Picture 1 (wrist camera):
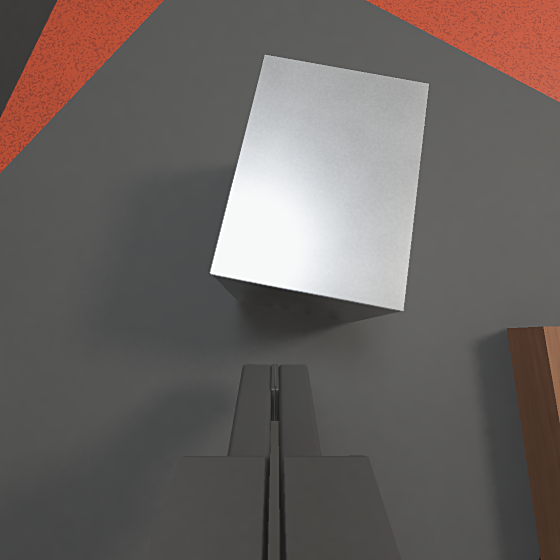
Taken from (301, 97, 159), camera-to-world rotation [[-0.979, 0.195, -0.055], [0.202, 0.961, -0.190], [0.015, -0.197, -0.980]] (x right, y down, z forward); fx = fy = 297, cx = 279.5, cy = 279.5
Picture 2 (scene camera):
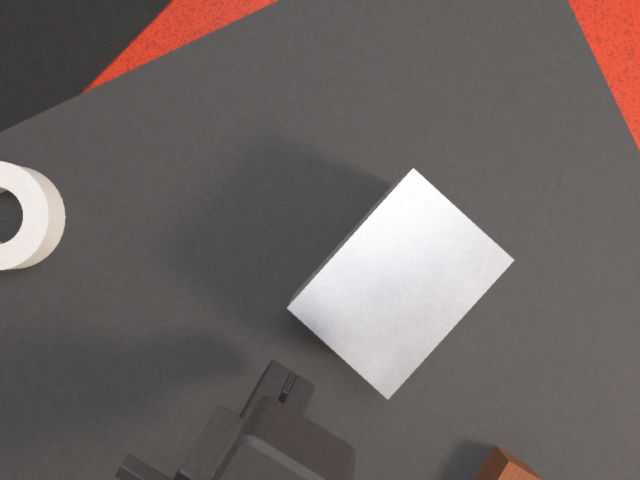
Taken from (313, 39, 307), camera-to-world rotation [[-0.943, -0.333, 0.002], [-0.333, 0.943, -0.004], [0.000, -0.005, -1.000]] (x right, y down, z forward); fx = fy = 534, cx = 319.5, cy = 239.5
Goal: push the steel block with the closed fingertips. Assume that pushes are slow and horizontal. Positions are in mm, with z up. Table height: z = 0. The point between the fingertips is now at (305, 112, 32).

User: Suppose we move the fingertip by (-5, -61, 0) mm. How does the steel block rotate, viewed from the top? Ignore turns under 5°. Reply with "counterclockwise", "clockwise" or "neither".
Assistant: clockwise

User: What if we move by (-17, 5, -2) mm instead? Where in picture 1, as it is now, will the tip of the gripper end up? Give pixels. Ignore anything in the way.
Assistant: (317, 380)
